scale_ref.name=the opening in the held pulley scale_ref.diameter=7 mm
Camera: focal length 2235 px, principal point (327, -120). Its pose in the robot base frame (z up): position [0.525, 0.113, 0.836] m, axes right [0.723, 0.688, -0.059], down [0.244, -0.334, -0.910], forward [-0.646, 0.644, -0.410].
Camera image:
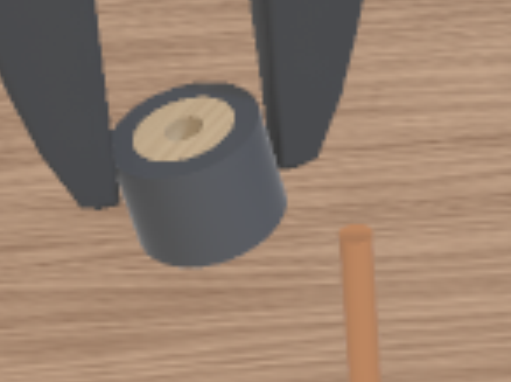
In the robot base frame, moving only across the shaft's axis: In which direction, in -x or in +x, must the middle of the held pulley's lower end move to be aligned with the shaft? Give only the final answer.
+x
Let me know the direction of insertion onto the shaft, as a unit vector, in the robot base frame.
[0.00, 0.00, -1.00]
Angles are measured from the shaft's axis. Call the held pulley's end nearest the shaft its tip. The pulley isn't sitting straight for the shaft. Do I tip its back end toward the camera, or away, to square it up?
Away
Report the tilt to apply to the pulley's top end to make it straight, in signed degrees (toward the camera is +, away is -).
-4°
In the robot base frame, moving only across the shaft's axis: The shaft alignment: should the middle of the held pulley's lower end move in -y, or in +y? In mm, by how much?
+y, 19.1 mm
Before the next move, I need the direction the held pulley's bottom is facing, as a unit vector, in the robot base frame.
[0.07, 0.18, -0.98]
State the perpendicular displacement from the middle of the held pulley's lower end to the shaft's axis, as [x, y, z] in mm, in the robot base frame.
[16.1, 19.1, 0.0]
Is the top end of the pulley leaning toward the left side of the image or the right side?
Left side
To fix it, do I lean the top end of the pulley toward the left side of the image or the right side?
Right side
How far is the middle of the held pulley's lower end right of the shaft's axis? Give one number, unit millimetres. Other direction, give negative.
-25.0
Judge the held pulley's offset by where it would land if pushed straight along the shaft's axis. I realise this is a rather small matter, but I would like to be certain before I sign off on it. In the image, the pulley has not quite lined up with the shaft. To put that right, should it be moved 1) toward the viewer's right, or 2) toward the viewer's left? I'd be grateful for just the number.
1
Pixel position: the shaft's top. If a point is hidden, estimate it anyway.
(355, 233)
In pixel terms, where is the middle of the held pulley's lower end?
(213, 219)
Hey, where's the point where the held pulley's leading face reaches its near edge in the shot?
(216, 267)
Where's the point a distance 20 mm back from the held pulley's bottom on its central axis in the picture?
(183, 129)
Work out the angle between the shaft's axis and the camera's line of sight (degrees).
57 degrees
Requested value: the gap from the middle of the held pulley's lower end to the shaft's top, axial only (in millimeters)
6.1 mm
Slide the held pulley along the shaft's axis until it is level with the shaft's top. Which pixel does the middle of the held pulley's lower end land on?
(216, 249)
